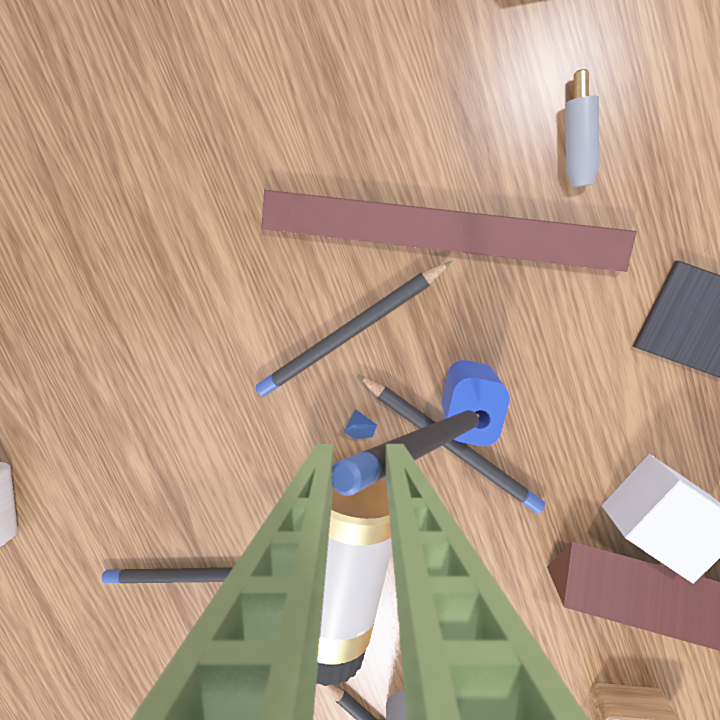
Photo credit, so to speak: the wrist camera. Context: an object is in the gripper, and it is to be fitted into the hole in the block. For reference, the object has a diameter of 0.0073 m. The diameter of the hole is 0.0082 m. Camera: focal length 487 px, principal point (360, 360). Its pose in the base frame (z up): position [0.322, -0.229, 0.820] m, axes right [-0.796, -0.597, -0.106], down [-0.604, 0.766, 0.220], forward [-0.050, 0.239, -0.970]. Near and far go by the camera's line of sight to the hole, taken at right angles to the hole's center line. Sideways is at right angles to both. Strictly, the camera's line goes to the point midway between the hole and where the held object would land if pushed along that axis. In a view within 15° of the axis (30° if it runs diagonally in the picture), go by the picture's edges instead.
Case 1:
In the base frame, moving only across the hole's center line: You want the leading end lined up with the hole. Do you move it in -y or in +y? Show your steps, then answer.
Move right ≈ 0.3 mm, along [-0.50, -0.86, 0.00]
Move away from the camera ≈ 3.5 mm, along [-0.86, 0.50, 0.00]
y: 0.3 × -0.86 + 3.5 × 0.5 = 1.5 mm
=> +y

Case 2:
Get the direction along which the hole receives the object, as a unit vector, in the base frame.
[0.00, 0.00, -1.00]

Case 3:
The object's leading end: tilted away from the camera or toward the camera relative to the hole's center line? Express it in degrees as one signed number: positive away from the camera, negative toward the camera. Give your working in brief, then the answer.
Leading end at (478, 415)
50 mm back along its center line: (438, 434)
If it were straight, that would be at (499, 469)
The difference has a component of 47.4 px toward the camera
At about 3.05 px/mm, that's 47.4 / 3.05 = 15.5 mm
Its rear end leans asin(15.5 / 50) = 18° that way, so its leading end points away from the camera
=> 18

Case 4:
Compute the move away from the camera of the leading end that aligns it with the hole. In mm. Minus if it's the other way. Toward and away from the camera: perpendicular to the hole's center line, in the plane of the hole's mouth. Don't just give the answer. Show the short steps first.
Leading end at (478, 415), hole at (480, 419)
Gap along the axis ≈ 3.9 mm
Pushed straight in, it lands at (476, 412)
Its miss has a component of 8.0 px toward the camera
Scale that way ≈ 2.31 px/mm
Offset = 8.0 / 2.31 = 3.5 mm
=> 3.5

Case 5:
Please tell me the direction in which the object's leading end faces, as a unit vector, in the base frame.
[-0.40, -0.08, -0.91]

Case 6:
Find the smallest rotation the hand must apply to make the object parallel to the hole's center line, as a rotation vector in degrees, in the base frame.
[4, -24, 0]

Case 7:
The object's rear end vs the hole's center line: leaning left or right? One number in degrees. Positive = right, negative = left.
-16
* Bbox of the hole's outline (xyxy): [470, 410, 490, 428]
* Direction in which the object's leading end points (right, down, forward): [0.46, -0.02, 0.89]
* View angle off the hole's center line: 21°
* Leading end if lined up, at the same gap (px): (481, 422)
